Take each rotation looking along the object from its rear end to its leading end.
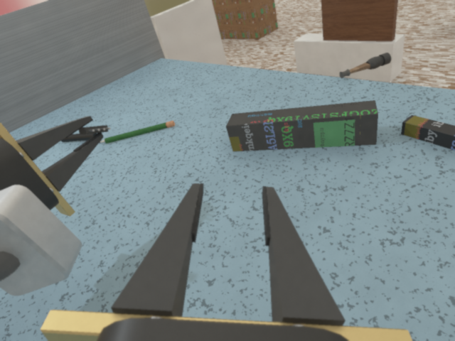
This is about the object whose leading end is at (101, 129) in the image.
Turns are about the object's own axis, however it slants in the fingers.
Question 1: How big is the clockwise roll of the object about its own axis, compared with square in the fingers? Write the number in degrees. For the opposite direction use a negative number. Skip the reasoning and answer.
-26
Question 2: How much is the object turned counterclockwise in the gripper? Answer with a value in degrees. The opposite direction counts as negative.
26
